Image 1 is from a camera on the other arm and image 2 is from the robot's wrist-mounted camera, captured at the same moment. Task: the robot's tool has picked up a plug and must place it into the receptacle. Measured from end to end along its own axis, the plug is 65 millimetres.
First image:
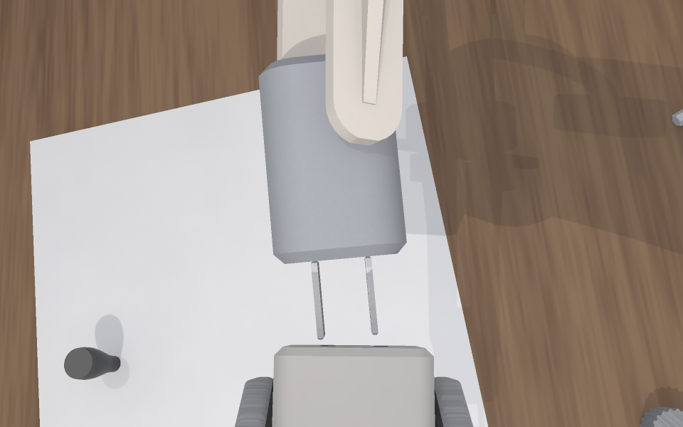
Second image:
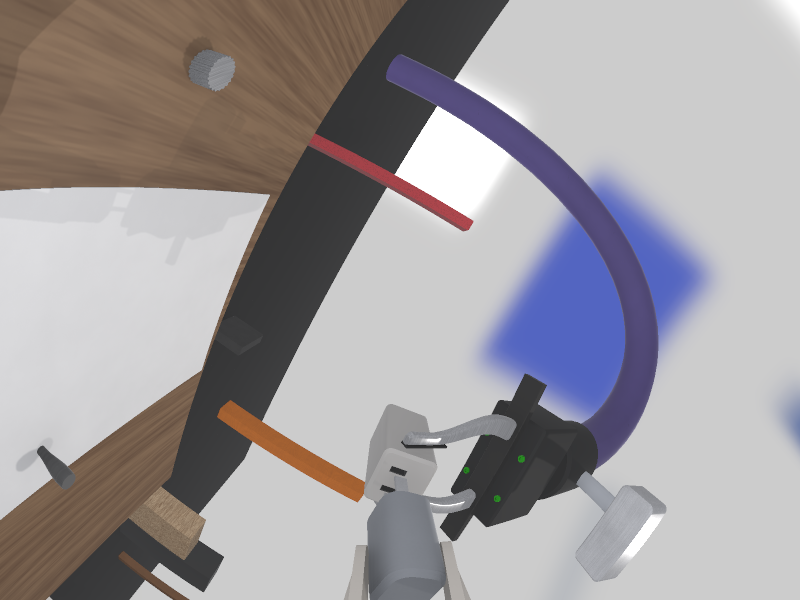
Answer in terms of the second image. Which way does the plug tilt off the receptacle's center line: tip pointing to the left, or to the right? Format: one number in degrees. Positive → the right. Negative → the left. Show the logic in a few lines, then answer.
Tip at [394, 486]
50 mm back along its center line: [404, 565]
If it were straight, that would be at [395, 555]
The difference has a component of 8.7 px to the right
At about 2.56 px/mm, that's 8.7 / 2.56 = 3.4 mm
Its back end leans asin(3.4 / 50) = 4° that way, so its tip points to the left
=> -4
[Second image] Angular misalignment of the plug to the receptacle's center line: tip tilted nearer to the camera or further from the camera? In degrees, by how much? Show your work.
Tip at [394, 486]
50 mm back along its center line: [404, 565]
If it were straight, that would be at [395, 555]
The difference has a component of 11.0 px further from the camera
At about 1.62 px/mm, that's 11.0 / 1.62 = 6.8 mm
Its back end leans asin(6.8 / 50) = 8° that way, so its tip points nearer to the camera
=> 8° nearer
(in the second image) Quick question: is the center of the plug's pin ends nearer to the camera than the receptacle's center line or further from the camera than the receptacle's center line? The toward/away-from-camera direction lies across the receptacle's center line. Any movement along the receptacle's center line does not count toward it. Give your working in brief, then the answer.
The second image: tip at [394, 486], receptacle at [393, 480]
The first image: tip at [348, 335], receptacle at [354, 345]
Let g be the gap along the axis, d the offset away from the second image's camera, and s the offset to the right in the second image
s ≈ 0.8 mm
In the second image it looks 3.0 mm out along the axis: 0.56 g + 0.83 d = 3.0
In the first image it looks 2.4 mm out along the axis: 1.0 g - 0.01 d - 0.02 s = 2.4
Solving: g = 2.4 mm, d = 2.0 mm
=> Further
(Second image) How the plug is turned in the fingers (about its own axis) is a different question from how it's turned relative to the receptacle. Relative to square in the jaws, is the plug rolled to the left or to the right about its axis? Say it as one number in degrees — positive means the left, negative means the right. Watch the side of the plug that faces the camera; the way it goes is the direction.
-27
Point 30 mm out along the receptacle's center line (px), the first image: [355, 222]
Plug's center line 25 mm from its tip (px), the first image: [338, 230]
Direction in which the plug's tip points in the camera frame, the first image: [0.09, 0.99, -0.07]
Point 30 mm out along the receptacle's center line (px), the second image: [393, 517]
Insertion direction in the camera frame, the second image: [-0.02, -0.11, 0.99]
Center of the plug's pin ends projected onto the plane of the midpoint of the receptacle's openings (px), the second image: [394, 483]
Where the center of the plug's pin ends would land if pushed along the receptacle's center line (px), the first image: [348, 346]
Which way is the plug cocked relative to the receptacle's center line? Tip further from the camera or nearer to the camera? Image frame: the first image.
Further
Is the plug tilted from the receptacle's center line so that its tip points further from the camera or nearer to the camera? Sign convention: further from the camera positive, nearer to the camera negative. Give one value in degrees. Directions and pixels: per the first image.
+7
